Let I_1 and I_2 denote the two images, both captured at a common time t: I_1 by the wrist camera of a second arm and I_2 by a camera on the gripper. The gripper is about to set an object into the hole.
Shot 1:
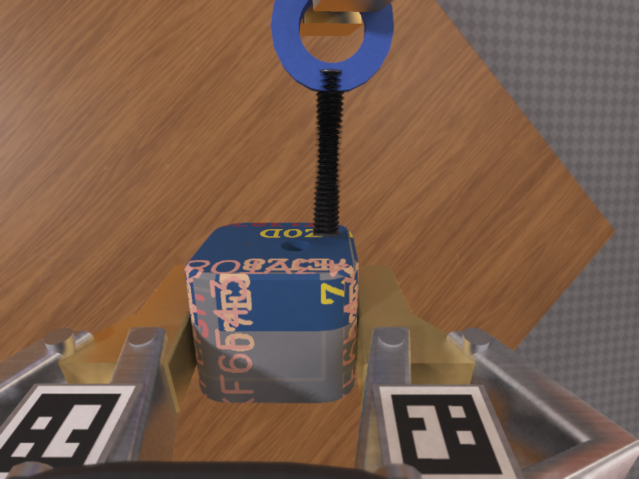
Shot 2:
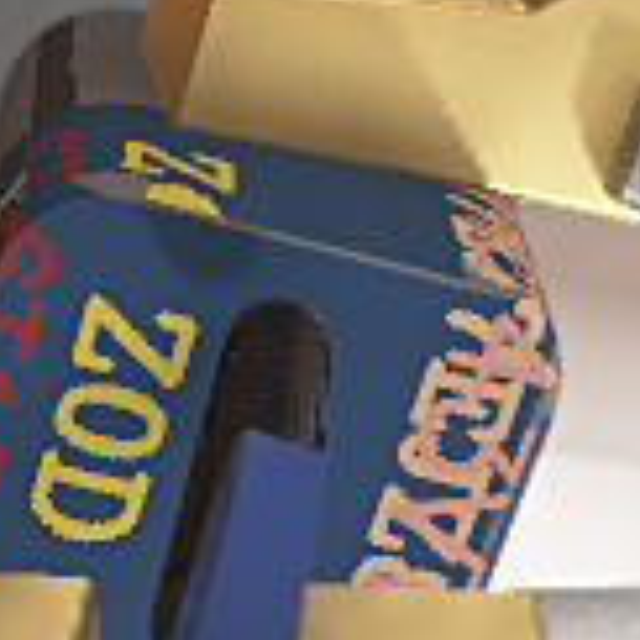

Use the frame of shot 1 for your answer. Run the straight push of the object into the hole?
Not yet. Swing the object's back end 2 degrees left and 8 degrees to the near side, pivoting on its tip. Move the object 0.6 cm left and 0.1 cm to the near side. Then slide it straight in.
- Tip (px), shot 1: [325, 234]
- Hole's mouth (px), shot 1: [296, 245]
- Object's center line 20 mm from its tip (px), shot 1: [328, 140]
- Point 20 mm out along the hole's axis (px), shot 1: [293, 152]
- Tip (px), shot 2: [279, 347]
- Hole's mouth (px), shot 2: [264, 436]
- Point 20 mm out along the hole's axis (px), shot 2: [281, 623]
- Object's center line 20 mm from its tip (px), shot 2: [245, 503]
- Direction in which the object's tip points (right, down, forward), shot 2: [0.05, -0.39, 0.92]
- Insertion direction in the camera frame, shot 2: [-0.07, -0.45, 0.89]
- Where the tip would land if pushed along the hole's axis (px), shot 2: [277, 330]
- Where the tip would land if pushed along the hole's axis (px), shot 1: [325, 243]
